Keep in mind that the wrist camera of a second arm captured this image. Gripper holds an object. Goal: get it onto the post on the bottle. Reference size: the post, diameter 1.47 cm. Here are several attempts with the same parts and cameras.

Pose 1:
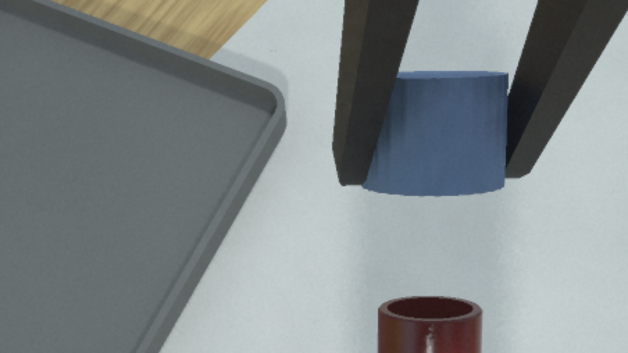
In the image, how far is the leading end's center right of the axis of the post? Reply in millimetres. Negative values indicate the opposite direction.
0.0
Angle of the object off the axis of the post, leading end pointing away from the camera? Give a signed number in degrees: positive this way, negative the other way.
0.0
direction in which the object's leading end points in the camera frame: [0.02, 0.96, 0.28]

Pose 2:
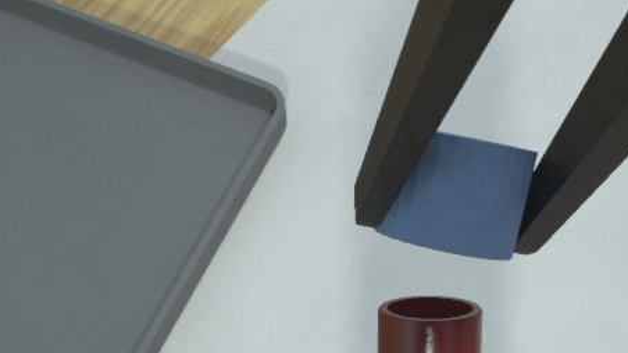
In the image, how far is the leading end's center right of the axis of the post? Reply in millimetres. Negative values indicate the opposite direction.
1.5
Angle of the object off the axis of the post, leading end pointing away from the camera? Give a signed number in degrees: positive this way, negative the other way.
-4.9
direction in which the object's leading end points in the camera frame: [-0.19, 0.95, 0.23]

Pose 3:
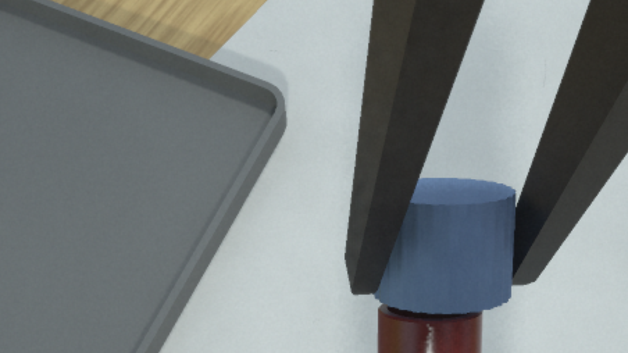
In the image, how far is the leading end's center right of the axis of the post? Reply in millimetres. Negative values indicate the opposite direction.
1.5
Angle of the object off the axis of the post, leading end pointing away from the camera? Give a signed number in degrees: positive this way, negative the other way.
2.5
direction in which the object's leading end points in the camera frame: [0.02, 0.95, 0.33]
